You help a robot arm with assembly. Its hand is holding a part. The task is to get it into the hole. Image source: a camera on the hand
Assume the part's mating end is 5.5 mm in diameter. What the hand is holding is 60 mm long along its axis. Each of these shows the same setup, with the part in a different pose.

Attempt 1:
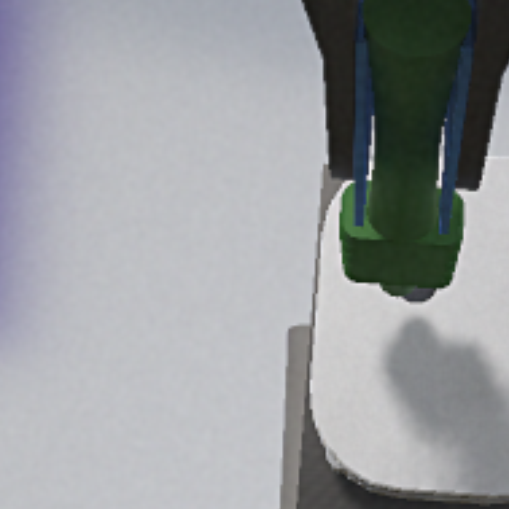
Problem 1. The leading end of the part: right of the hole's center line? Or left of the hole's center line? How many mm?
2.7 mm left
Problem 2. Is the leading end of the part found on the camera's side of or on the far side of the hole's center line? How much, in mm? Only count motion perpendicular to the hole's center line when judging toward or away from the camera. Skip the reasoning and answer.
3.0 mm to the camera's side
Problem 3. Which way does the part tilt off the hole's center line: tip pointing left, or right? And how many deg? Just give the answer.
0°
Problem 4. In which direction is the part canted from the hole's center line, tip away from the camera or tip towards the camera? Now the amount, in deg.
0°
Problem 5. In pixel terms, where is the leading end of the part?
(397, 278)

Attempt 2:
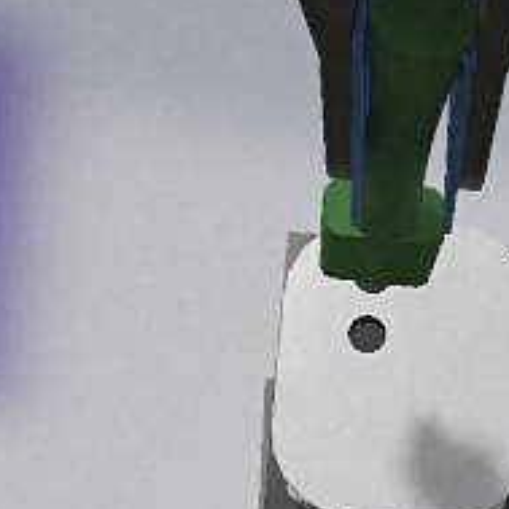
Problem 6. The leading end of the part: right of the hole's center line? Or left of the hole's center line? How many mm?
0.7 mm right
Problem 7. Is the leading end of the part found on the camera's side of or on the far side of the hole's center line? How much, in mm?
1.0 mm to the camera's side
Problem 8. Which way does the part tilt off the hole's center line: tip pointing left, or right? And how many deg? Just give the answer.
4° left
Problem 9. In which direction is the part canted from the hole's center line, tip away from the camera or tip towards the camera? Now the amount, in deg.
4° away
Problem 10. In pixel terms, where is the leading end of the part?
(372, 275)

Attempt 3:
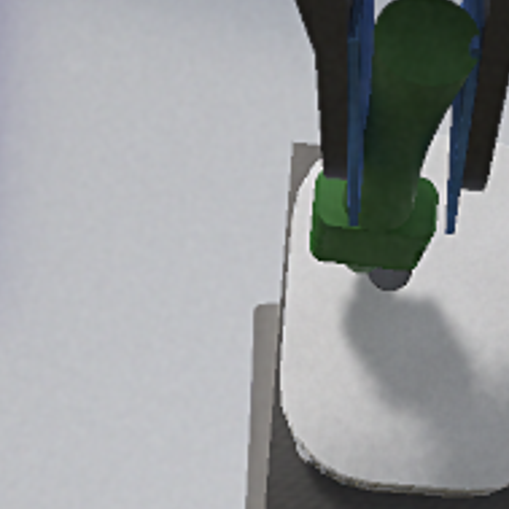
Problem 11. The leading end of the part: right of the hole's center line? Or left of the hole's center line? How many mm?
4.3 mm left
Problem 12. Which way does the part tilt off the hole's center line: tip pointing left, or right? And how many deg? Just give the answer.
4° left
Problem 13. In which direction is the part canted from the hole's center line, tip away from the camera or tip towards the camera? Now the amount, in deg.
3° away
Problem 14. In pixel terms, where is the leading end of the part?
(361, 254)

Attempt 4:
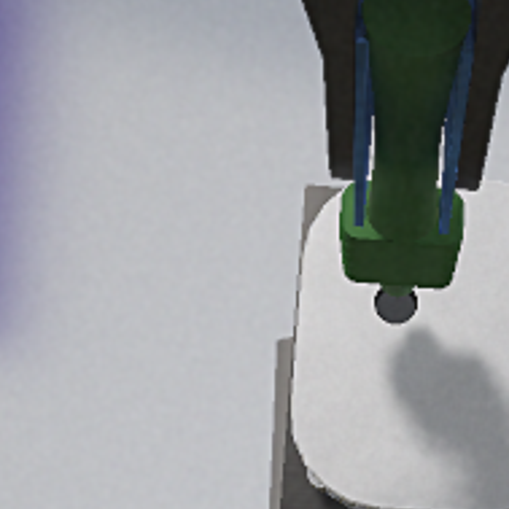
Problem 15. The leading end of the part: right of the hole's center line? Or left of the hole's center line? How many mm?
0.0 mm
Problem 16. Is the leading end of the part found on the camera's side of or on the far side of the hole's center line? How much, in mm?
0.0 mm
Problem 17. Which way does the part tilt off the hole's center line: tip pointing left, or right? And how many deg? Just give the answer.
0°
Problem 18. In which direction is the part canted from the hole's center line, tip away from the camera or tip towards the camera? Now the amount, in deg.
0°
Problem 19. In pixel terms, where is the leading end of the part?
(397, 278)

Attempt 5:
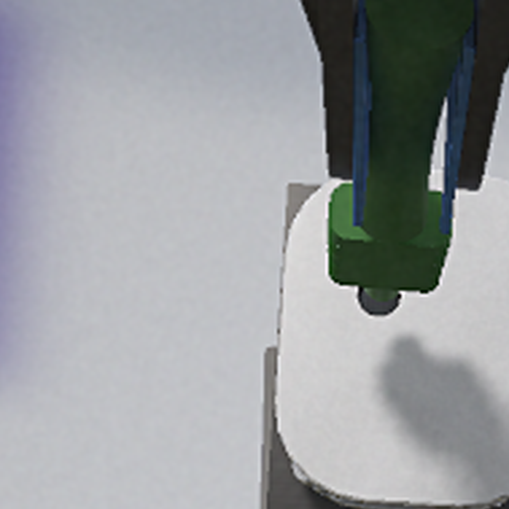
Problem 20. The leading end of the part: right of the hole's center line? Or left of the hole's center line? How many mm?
0.4 mm right
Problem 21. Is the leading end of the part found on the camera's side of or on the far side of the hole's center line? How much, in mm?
2.2 mm to the camera's side
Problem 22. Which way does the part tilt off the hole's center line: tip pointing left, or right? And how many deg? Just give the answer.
2° left
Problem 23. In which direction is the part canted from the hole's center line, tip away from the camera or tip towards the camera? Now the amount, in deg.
0°
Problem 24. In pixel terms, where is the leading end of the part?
(382, 283)
